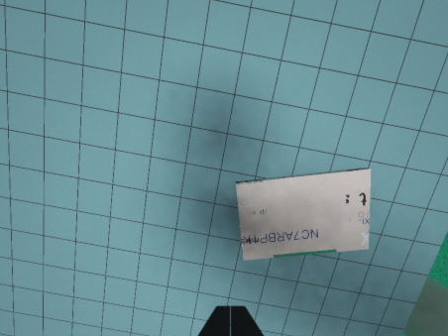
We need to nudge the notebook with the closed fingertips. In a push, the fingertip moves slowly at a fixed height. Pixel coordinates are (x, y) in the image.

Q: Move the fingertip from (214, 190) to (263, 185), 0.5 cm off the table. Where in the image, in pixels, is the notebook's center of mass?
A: (302, 215)

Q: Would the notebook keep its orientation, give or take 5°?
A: No.
